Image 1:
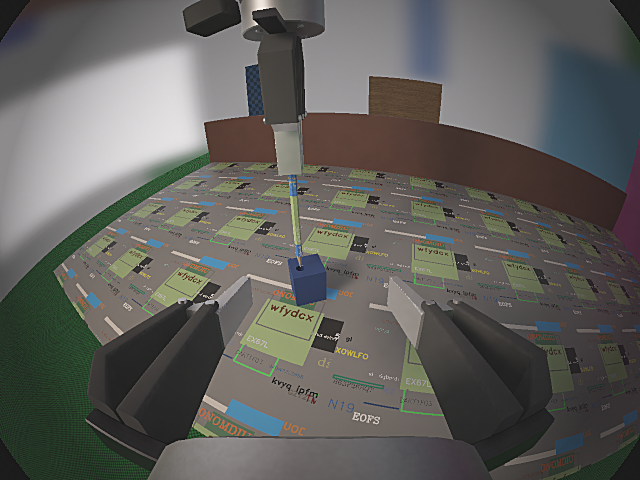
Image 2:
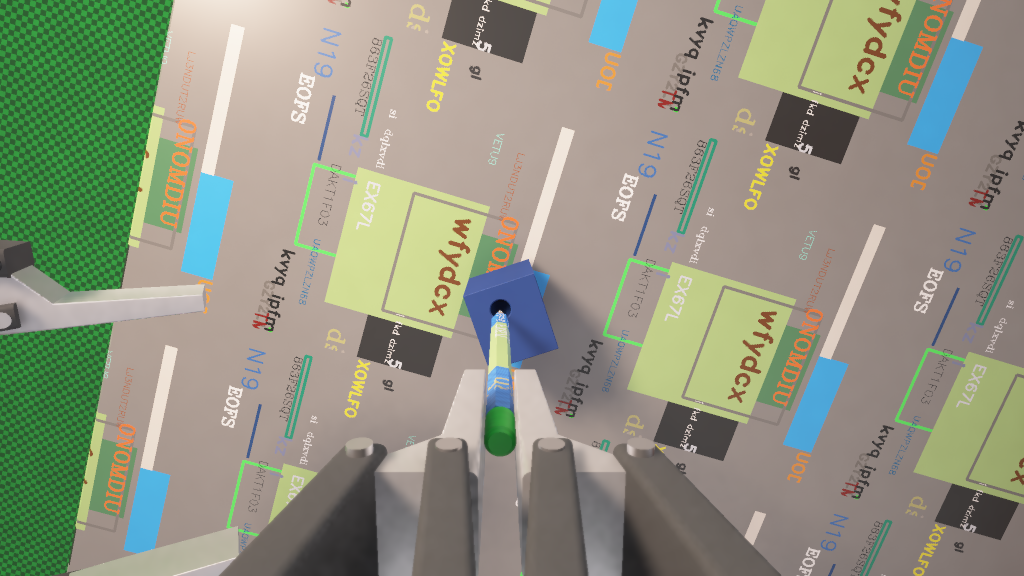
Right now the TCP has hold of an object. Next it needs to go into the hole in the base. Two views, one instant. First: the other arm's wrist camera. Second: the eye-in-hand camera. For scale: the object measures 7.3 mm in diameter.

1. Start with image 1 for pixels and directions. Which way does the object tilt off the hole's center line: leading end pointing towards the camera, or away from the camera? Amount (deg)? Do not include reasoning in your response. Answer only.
0°

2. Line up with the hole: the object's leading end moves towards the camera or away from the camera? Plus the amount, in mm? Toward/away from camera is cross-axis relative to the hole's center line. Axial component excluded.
0 mm

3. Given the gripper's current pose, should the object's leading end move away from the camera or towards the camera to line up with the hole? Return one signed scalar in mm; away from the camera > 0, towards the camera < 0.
0

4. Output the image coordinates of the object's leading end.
(300, 266)

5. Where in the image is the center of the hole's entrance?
(300, 268)

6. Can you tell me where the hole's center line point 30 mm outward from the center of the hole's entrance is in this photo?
(298, 246)

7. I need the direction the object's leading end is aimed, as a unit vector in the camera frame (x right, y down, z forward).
[0.02, 0.82, 0.58]

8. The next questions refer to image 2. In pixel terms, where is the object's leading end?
(500, 311)

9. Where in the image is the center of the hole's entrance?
(500, 309)

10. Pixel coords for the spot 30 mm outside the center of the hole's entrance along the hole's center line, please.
(500, 326)

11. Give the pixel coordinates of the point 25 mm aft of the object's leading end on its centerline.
(500, 325)

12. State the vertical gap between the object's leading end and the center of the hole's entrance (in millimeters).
2

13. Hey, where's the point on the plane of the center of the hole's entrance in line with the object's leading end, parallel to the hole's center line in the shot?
(500, 310)

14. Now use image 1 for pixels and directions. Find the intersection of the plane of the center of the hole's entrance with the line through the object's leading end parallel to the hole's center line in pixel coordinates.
(300, 268)

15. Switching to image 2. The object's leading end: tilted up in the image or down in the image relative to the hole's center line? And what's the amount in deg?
0°
